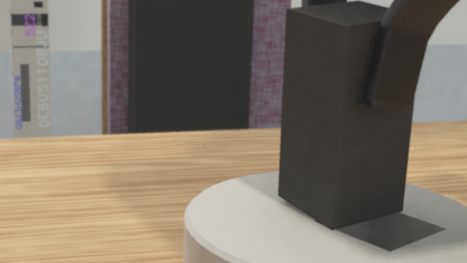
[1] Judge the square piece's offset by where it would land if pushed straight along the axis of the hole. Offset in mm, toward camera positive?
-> -9 mm
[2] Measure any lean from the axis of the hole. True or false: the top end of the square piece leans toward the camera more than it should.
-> True
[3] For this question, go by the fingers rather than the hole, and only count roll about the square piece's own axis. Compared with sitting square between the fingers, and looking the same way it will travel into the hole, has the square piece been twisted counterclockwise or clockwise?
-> counterclockwise
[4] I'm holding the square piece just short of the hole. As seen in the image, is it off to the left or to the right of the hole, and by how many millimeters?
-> To the left, 11 mm
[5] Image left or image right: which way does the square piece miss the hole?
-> Image left
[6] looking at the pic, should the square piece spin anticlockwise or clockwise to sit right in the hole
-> anticlockwise
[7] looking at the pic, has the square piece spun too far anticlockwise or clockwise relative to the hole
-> clockwise
